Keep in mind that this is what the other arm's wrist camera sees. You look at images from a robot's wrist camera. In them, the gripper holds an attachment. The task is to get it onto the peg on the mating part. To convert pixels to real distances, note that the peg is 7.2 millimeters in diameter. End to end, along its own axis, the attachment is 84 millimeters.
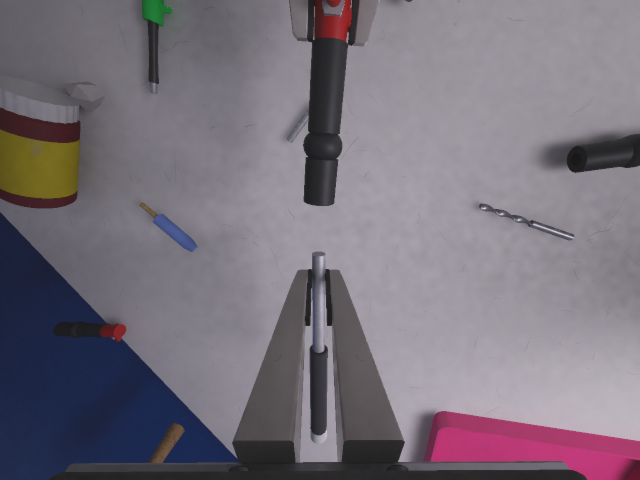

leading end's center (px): (318, 202)
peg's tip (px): (318, 253)
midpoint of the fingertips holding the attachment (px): (330, 42)
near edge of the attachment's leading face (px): (318, 206)
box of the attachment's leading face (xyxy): [303, 198, 334, 206]
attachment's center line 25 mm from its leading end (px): (322, 149)
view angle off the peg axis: 68°
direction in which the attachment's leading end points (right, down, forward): [-0.07, 0.92, 0.39]
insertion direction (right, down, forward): [0.00, 0.95, 0.32]
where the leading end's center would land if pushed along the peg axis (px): (318, 252)
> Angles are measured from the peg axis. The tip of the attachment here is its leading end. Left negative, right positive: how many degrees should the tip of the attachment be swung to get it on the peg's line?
4°
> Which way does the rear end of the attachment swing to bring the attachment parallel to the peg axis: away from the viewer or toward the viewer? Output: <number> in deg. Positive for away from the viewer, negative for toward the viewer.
4
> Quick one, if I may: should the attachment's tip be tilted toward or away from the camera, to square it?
Toward
